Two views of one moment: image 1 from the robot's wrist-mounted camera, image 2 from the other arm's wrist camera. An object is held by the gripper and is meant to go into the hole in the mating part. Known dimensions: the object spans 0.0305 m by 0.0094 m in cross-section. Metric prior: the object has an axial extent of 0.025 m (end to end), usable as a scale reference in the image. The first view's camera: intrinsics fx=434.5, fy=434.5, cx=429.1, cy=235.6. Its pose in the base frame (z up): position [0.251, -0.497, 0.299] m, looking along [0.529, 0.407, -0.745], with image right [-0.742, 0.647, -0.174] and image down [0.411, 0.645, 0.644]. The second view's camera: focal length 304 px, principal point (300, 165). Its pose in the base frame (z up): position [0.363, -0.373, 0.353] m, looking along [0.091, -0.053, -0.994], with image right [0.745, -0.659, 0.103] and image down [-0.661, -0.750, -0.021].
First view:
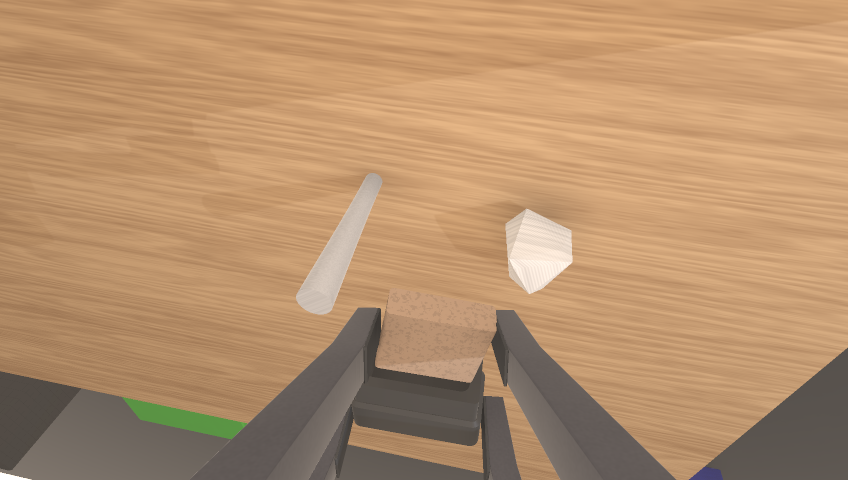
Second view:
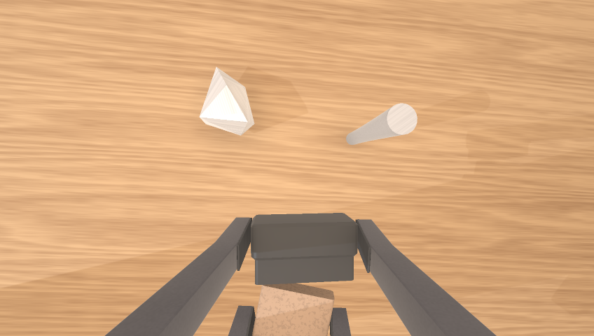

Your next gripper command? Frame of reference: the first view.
Tilt the object's tail end 11.1° left and 2.1° away from the camera, pivoting on its leading end. Turn it 7.4° clockwise, as seen from its tail end. Move the object 2 mm left and 2 mm away from the camera. Then guide it straight in.
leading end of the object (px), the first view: (424, 362)
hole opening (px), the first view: (419, 367)
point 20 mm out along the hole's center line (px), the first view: (419, 326)
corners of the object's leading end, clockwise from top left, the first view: (378, 341), (472, 357), (472, 383), (374, 367)
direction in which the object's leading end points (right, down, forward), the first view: [-0.20, 0.75, 0.63]
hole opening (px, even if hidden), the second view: (302, 273)
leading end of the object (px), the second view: (298, 288)
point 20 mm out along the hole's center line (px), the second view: (302, 319)
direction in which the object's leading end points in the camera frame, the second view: [0.19, -0.98, -0.01]
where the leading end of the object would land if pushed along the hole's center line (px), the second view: (298, 275)
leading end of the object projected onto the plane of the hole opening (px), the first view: (424, 372)
